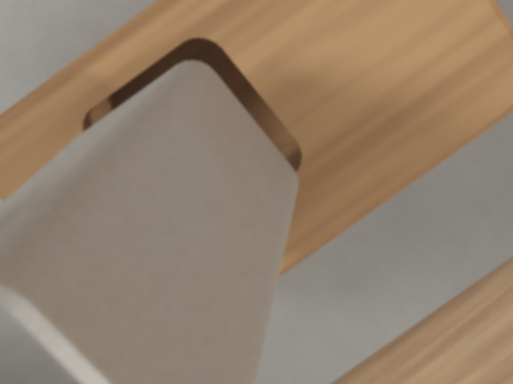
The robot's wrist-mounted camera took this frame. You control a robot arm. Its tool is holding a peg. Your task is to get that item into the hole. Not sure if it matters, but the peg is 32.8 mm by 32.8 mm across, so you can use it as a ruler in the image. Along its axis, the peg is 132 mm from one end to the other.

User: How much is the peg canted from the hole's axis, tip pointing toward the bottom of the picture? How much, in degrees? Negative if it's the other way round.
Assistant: +1
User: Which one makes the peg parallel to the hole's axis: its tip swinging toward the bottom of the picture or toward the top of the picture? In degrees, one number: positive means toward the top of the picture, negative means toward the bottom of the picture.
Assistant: +1
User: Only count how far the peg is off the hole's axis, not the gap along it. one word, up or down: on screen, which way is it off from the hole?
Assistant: down
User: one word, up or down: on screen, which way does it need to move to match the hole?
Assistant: up
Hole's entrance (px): (194, 142)
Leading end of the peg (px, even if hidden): (188, 167)
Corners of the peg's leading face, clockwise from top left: (70, 149), (197, 58), (300, 184), (179, 270)
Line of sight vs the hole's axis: 15°
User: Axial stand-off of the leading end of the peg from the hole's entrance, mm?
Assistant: Unclear when looking along the axis: probably 14 to 40 mm. A side view would settle it.
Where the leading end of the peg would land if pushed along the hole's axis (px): (198, 147)
